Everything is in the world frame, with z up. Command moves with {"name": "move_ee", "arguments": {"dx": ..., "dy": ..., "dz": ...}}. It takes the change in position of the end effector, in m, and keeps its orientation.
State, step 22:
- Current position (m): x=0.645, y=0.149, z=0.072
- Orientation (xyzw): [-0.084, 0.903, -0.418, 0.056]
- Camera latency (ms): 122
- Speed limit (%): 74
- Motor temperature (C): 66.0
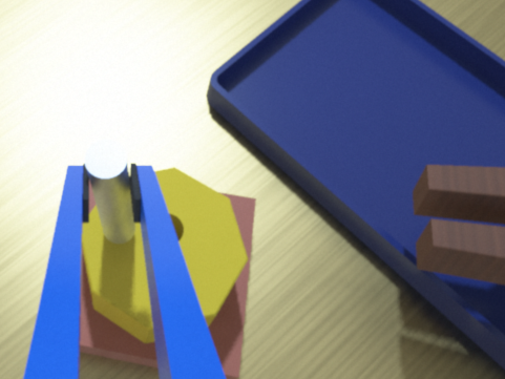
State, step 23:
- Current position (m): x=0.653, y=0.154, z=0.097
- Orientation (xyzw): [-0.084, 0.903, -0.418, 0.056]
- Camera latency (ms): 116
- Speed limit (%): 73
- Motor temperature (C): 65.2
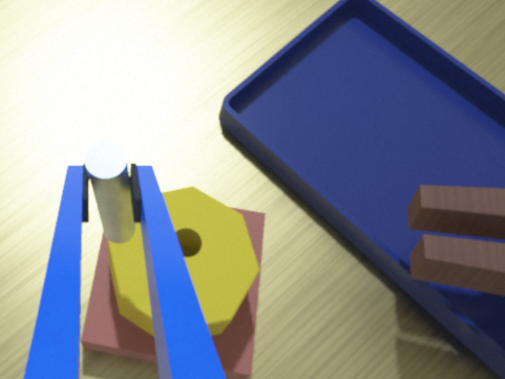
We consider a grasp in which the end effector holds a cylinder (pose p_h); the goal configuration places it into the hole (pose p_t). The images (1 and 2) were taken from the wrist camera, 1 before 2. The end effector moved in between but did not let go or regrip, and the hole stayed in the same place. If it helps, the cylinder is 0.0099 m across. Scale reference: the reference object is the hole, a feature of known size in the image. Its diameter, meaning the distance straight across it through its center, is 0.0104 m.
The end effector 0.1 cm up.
{"name": "move_ee", "arguments": {"dx": 0.000, "dy": 0.000, "dz": 0.001}}
